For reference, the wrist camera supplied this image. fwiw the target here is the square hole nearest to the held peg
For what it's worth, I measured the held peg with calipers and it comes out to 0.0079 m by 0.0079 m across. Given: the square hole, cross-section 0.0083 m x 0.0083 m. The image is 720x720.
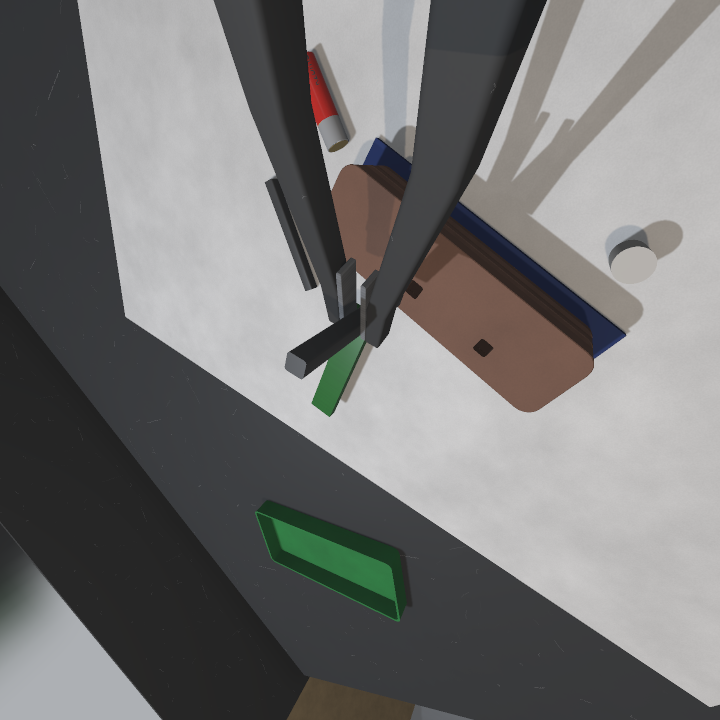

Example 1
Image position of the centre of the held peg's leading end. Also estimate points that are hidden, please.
(394, 296)
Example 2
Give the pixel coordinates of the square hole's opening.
(413, 289)
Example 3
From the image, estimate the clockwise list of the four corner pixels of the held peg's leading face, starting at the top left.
(390, 286), (404, 293), (398, 307), (385, 300)
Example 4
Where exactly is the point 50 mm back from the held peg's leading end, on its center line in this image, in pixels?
(344, 331)
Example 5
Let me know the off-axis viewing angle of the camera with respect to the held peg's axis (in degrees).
29°
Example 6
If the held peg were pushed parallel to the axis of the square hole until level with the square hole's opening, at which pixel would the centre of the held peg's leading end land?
(409, 287)
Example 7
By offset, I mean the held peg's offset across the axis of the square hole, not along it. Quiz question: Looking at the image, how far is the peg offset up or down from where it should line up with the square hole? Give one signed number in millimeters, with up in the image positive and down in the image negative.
+1.1 mm
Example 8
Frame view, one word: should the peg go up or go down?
down
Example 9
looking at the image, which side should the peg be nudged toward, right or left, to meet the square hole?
right
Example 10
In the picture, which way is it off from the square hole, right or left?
left
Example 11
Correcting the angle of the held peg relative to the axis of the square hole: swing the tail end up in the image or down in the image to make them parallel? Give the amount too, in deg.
0°
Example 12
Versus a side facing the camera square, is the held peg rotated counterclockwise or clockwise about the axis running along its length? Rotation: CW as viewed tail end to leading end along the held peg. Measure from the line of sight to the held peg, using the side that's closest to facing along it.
Counterclockwise
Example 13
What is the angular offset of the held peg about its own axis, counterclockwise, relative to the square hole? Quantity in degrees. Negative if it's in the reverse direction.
14
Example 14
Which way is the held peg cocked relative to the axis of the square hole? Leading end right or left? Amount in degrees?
0°
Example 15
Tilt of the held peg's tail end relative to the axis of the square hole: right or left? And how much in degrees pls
0°
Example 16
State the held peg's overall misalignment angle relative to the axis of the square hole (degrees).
1°
